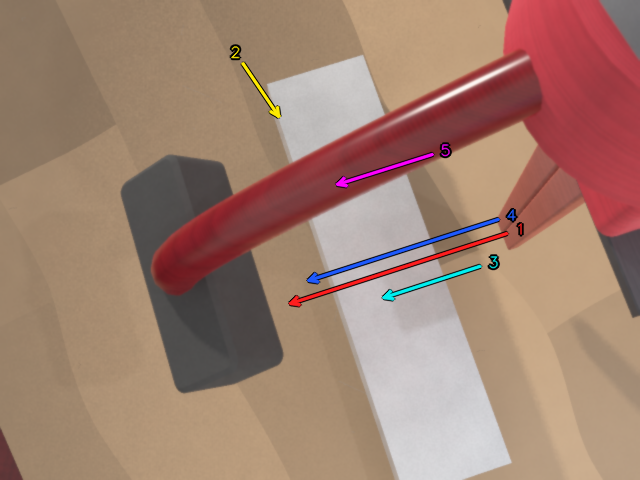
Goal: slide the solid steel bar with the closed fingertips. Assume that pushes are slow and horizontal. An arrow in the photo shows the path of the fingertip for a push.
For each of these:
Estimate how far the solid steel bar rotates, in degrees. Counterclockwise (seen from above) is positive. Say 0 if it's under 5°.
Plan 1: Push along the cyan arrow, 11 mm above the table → -12
